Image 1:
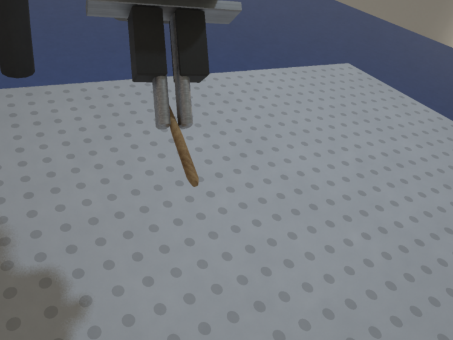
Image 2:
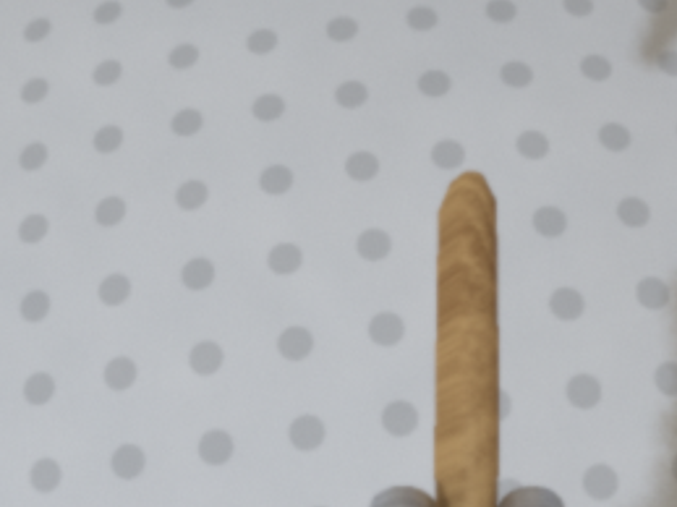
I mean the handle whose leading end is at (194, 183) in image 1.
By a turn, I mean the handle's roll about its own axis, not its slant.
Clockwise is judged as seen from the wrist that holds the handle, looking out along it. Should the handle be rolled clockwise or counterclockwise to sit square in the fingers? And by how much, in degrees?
counterclockwise, 31°

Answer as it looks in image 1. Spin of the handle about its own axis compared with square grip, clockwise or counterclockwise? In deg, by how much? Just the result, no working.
counterclockwise, 31°

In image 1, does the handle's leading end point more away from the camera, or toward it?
toward

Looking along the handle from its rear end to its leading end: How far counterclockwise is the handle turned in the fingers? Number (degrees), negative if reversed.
-31

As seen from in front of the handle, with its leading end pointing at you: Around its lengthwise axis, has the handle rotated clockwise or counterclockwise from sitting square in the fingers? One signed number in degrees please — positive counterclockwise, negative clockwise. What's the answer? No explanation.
31
